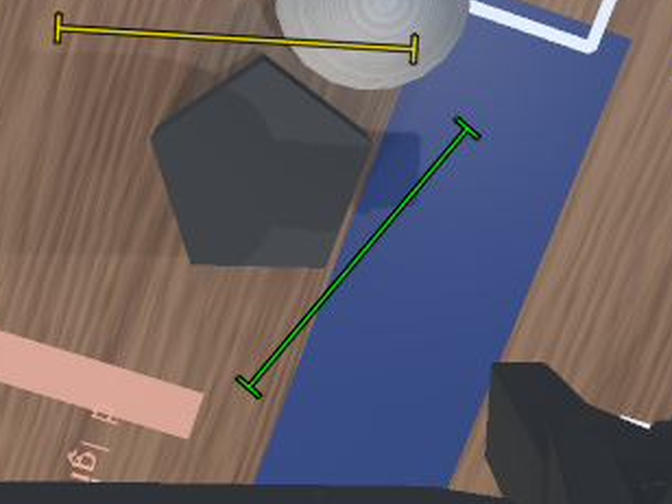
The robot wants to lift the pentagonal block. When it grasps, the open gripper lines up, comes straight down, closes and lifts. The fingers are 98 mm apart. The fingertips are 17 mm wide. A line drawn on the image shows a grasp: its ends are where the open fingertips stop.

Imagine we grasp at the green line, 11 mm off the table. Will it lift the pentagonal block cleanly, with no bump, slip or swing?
No.
